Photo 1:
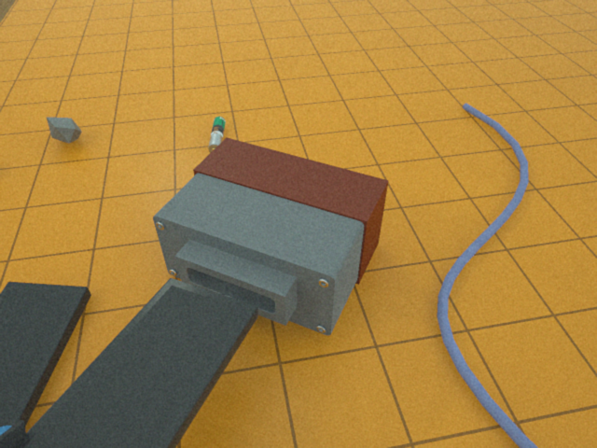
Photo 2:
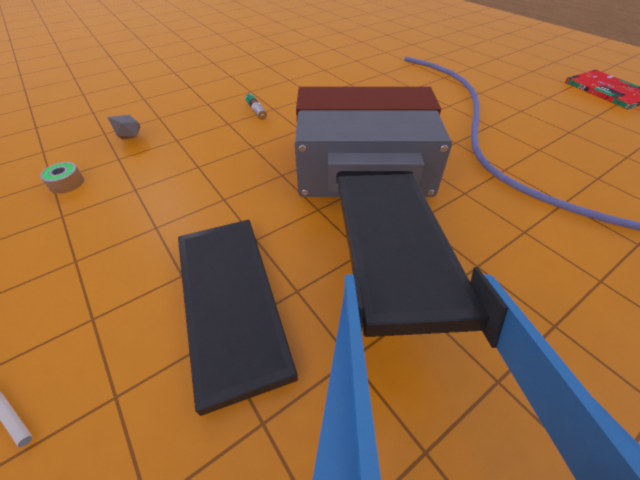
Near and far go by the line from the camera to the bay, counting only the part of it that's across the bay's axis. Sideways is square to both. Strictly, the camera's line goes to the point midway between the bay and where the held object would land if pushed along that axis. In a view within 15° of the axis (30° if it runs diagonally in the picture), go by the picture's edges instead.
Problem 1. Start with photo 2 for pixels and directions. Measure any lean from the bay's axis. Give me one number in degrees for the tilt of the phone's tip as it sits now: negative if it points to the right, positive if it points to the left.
+5.3°

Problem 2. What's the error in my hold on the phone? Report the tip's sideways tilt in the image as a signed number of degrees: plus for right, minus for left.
-5.3°

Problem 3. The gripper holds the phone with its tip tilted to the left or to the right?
The tip is tilted to the left.

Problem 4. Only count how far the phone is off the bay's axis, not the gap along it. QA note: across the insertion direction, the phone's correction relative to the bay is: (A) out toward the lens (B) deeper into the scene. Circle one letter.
B

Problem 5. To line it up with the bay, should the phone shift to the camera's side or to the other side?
the other side

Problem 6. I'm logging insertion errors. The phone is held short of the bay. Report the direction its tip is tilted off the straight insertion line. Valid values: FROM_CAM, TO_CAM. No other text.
FROM_CAM

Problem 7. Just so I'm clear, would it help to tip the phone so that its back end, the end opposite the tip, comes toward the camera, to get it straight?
No

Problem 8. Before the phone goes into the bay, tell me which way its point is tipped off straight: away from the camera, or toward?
Away
